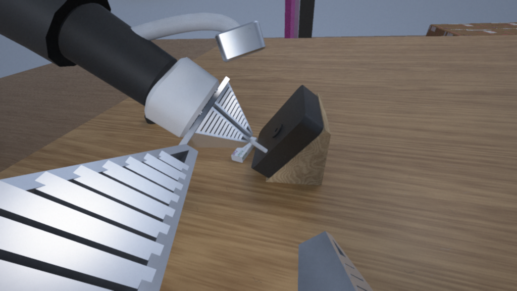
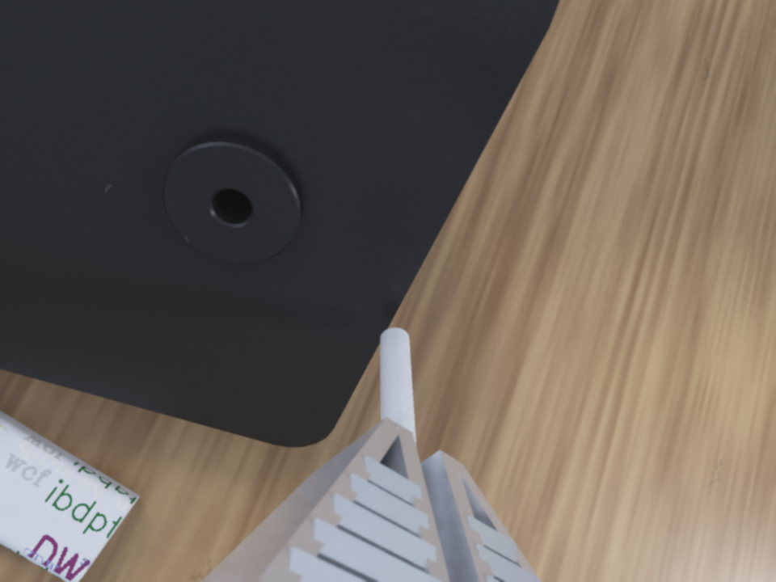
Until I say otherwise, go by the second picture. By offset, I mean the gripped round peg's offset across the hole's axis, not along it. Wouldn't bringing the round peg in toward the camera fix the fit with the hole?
Yes
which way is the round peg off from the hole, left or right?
right
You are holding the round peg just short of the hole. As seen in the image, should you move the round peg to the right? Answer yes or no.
No
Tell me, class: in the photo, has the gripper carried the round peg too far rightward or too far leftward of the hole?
It has carried it too far rightward.
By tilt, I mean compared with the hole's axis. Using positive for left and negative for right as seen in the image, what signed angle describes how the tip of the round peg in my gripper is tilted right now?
2°
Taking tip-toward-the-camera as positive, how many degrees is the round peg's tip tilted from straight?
-2 degrees
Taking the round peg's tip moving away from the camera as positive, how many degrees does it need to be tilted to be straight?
-2°
